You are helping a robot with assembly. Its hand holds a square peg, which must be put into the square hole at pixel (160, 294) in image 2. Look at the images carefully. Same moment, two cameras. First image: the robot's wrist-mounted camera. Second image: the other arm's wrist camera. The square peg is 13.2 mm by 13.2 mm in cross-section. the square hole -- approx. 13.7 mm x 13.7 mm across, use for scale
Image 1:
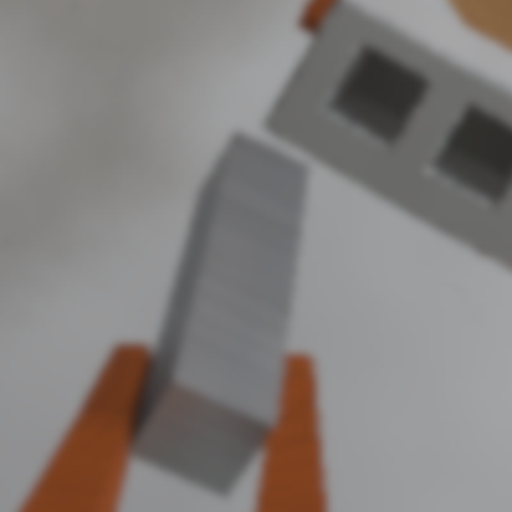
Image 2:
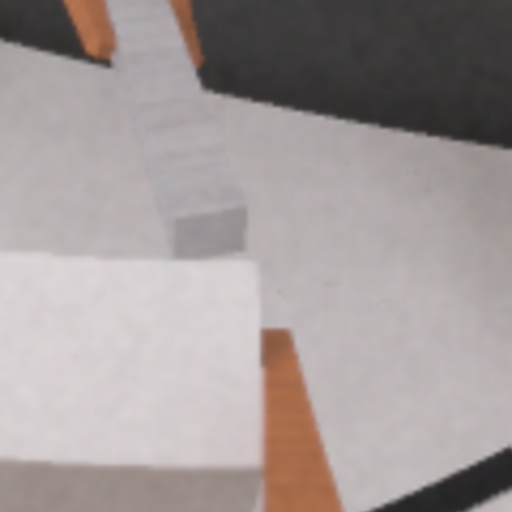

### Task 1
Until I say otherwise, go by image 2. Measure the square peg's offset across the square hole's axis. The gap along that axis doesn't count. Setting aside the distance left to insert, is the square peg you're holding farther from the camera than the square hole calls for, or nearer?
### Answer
Farther
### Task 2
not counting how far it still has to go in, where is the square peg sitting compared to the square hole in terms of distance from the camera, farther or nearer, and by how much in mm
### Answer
farther, 18 mm
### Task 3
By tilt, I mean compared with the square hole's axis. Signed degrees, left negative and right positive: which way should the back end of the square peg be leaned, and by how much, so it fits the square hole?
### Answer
+14°
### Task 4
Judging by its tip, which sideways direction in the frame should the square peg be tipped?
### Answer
Left
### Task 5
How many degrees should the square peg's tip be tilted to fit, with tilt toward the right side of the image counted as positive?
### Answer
-14°
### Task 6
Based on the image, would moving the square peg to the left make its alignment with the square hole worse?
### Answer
No
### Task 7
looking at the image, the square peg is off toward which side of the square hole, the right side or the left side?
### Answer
the right side
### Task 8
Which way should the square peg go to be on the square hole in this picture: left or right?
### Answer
left
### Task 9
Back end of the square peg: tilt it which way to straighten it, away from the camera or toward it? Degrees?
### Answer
Toward the camera, 9°
